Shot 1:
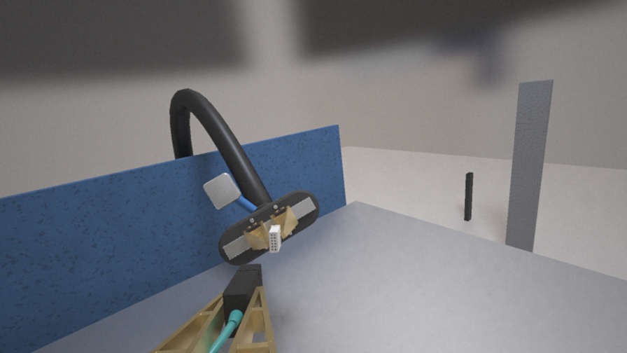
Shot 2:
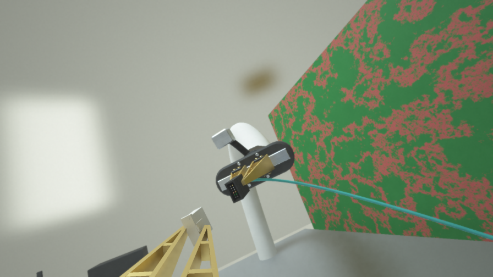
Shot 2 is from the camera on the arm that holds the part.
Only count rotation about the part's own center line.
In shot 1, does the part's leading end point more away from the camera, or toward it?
toward
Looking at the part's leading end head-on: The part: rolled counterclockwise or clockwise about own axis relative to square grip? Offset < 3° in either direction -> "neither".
clockwise
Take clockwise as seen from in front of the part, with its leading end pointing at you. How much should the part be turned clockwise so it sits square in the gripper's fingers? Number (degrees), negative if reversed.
-26
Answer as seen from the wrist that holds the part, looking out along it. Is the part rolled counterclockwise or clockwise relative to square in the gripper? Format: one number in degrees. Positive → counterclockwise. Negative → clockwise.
26
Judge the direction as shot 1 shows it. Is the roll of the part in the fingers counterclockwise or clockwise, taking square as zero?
clockwise
